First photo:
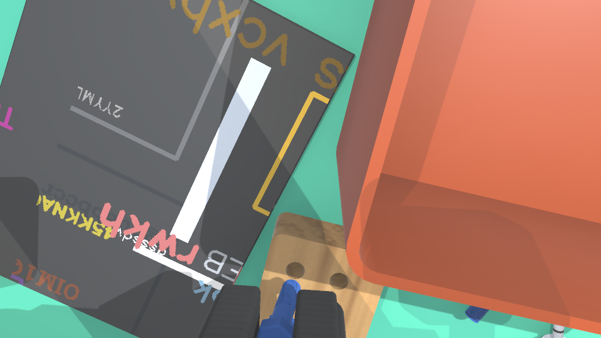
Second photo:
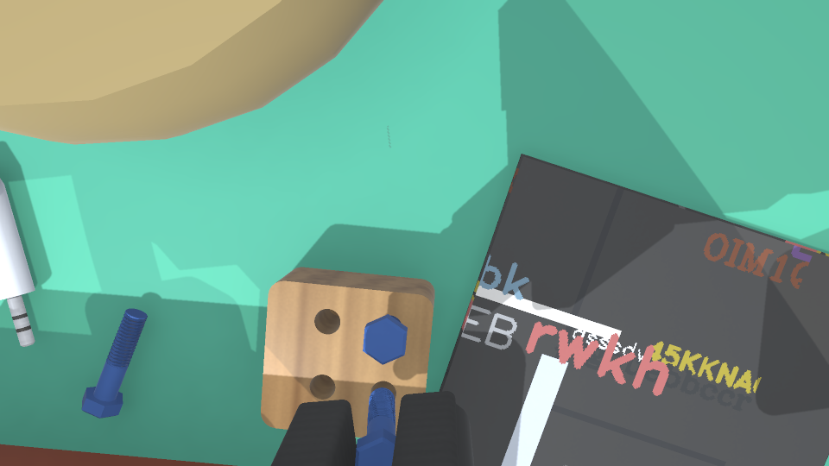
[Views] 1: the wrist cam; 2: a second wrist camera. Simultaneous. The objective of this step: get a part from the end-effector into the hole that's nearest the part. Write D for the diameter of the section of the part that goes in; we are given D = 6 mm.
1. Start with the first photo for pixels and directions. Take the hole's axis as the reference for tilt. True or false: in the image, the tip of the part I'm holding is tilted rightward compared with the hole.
True
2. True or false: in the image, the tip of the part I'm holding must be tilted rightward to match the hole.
False
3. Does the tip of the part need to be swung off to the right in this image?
No.
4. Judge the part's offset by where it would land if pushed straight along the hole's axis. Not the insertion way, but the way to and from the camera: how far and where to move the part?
1.7 mm closer to the camera
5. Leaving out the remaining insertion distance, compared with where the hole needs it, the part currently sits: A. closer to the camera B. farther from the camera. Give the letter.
B
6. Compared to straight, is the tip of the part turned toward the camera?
No
